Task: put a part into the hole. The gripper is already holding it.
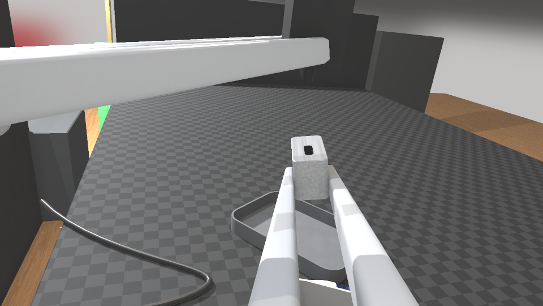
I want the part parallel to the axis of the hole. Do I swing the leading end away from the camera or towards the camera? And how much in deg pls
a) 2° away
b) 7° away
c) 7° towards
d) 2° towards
c

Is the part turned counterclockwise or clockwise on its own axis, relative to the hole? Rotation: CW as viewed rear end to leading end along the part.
counterclockwise

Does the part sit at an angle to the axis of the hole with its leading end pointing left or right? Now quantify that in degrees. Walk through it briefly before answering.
Leading end at (305, 77)
20 mm back along its center line: (315, 12)
If it were straight, that would be at (303, 11)
The difference has a component of 12.7 px right
At about 3.32 px/mm, that's 12.7 / 3.32 = 3.8 mm
Its rear end leans asin(3.8 / 20) = 11° that way, so its leading end points left
Answer: 11° left

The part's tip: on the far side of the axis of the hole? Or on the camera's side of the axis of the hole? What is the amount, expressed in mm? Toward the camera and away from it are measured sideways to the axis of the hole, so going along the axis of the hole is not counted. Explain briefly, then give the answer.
Leading end at (305, 77), hole at (308, 150)
Gap along the axis ≈ 29.9 mm
Pushed straight in, it lands at (309, 162)
Its miss has a component of 12.0 px towards the camera
Scale that way ≈ 0.99 px/mm
Offset = 12.0 / 0.99 = 12.1 mm
Answer: 12.1 mm to the camera's side

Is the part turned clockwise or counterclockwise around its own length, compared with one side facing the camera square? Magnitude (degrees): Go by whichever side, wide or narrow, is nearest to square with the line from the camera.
11° counterclockwise
